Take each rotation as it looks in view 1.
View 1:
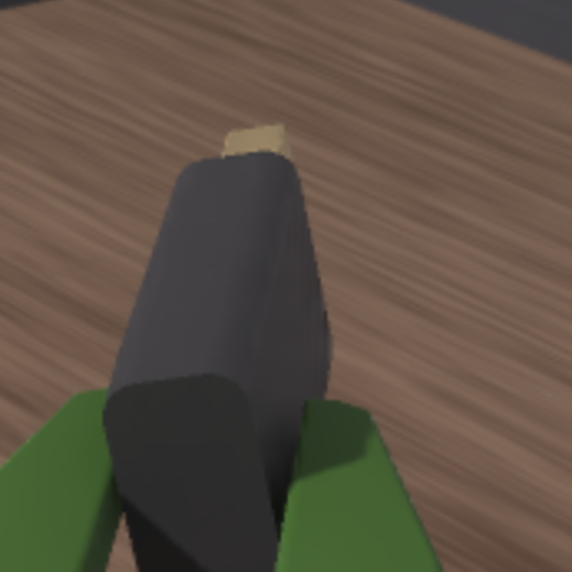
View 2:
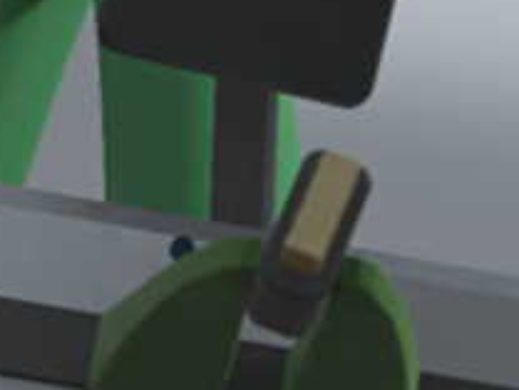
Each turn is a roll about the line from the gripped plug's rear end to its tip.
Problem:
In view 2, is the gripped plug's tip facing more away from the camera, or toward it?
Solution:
Toward

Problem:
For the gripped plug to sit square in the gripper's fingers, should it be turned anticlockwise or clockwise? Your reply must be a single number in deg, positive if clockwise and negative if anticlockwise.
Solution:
12

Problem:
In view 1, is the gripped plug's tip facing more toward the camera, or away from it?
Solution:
Away

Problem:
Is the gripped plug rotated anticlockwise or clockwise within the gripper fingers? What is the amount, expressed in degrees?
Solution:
12° anticlockwise
